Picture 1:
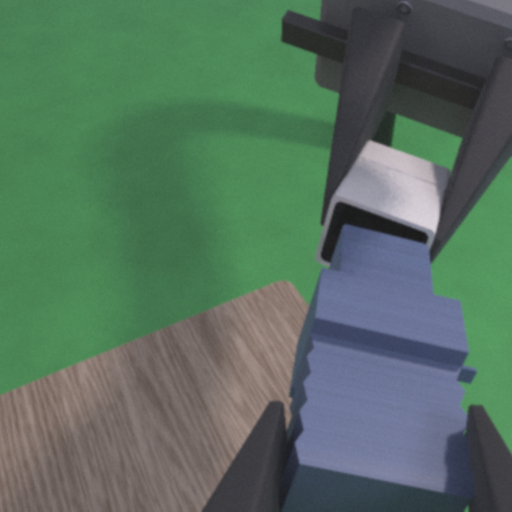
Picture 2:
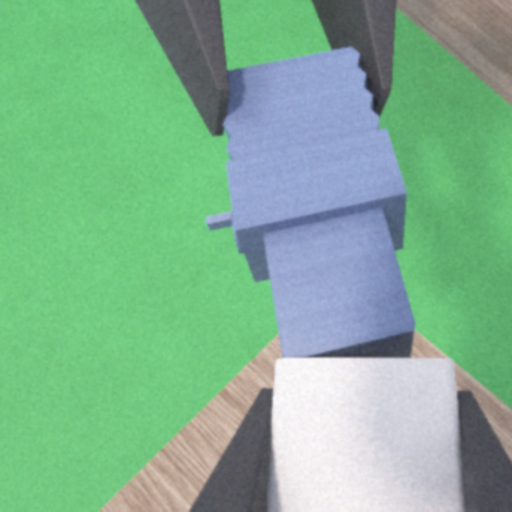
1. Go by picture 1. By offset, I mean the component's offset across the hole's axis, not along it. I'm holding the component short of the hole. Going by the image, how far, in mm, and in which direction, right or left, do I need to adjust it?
2.0 mm, left
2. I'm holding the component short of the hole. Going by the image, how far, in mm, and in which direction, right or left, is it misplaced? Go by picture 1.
2.0 mm, right
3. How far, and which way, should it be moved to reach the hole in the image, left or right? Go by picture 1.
2.0 mm left
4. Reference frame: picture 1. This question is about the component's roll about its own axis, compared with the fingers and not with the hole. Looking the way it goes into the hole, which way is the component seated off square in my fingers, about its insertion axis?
Clockwise
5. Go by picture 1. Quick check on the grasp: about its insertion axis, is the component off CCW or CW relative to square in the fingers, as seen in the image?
CW
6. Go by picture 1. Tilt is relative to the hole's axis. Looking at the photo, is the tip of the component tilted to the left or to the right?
To the left.
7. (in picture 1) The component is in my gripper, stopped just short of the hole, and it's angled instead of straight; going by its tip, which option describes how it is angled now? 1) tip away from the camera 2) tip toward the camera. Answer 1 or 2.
2
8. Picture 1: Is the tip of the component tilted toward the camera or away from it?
toward
